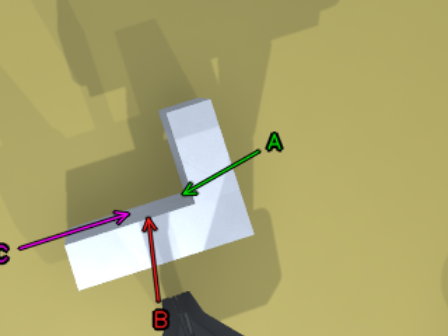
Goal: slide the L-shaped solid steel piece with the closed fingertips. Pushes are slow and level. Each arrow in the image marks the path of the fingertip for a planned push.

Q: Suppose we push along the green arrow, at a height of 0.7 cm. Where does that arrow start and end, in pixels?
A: From (258, 151) to (183, 194)

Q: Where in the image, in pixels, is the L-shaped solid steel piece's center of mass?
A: (169, 202)

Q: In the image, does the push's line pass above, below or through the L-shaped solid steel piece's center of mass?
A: Through it

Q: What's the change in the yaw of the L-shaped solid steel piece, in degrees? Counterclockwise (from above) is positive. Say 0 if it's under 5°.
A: 0
